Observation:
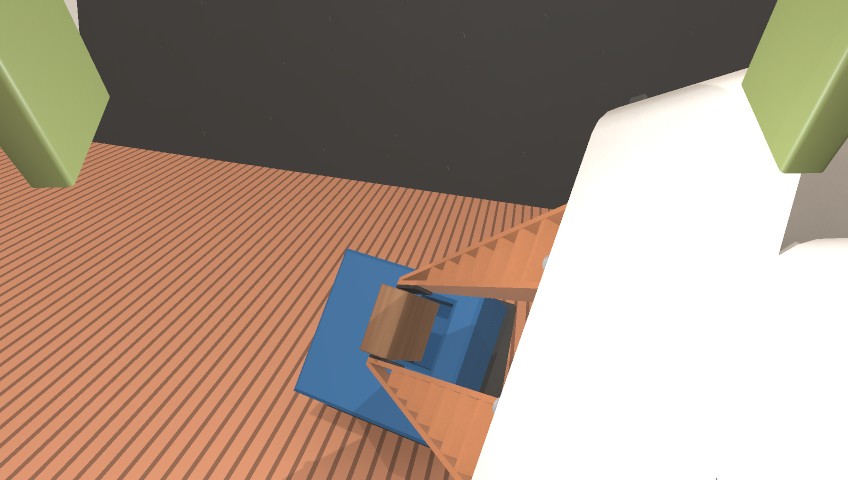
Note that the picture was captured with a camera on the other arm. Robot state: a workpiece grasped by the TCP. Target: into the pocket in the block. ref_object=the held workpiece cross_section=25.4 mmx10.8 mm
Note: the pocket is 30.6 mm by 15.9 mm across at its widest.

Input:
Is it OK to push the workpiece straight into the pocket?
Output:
Not yet. Tilt the workpiece's tail end 3° toward the top of the picture and 5° away from the viewer, pivoting on its tip. Move the workpiece 2 mm away from the viewer. Then push it straight in.
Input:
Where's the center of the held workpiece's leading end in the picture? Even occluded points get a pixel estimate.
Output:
(419, 328)
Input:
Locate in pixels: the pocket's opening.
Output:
(424, 331)
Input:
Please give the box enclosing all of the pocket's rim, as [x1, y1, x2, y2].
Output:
[397, 293, 452, 370]
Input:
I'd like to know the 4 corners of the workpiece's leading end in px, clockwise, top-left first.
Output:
(417, 296), (440, 304), (421, 361), (398, 353)
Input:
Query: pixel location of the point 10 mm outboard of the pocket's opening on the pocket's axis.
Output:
(417, 327)
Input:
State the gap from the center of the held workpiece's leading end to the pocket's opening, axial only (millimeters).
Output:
12 mm
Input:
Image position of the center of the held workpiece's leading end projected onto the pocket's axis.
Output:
(415, 326)
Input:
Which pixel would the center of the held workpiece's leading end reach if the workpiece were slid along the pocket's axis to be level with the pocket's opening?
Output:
(428, 332)
